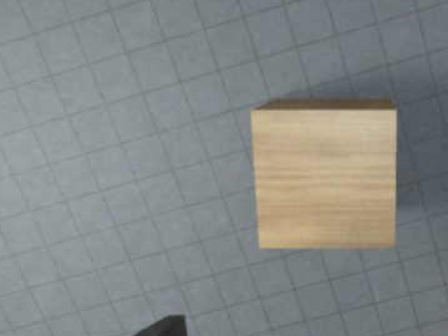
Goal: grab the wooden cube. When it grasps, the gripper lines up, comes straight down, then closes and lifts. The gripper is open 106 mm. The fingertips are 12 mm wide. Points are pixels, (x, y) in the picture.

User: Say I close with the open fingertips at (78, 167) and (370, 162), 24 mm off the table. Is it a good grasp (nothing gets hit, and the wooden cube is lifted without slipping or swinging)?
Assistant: No.
